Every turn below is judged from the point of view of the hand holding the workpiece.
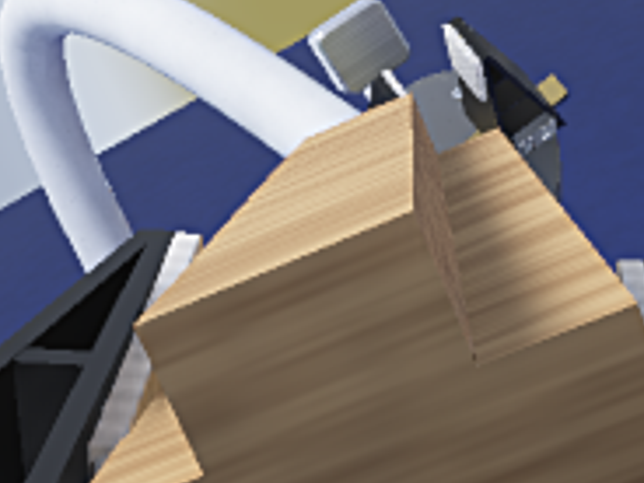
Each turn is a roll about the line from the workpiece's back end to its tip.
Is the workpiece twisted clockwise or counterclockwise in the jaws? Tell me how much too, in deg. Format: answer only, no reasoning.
counterclockwise, 26°
